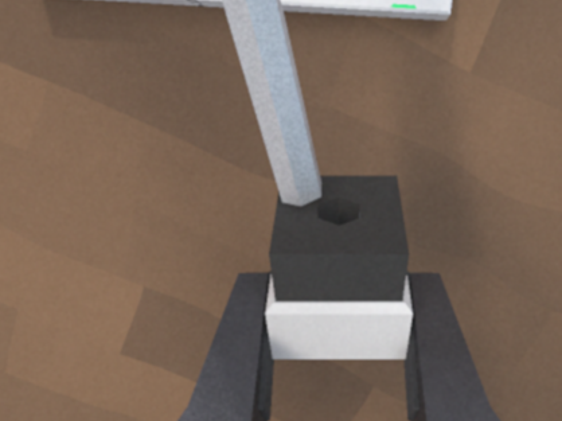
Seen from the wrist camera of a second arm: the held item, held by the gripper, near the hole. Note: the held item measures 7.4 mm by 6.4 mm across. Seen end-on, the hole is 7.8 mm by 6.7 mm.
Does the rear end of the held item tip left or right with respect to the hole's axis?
Left
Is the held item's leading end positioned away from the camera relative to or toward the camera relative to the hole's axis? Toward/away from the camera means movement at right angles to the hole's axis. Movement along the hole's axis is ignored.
Away
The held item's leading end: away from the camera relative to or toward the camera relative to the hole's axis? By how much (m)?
Away, 0.0038 m
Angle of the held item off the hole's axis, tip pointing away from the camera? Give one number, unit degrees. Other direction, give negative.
0
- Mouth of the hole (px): (339, 211)
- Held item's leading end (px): (302, 195)
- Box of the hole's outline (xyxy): [317, 198, 360, 224]
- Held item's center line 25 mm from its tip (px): (260, 31)
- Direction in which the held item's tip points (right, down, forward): [0.17, 0.68, 0.71]
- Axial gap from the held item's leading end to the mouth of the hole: 0.0006 m
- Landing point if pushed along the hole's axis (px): (303, 198)
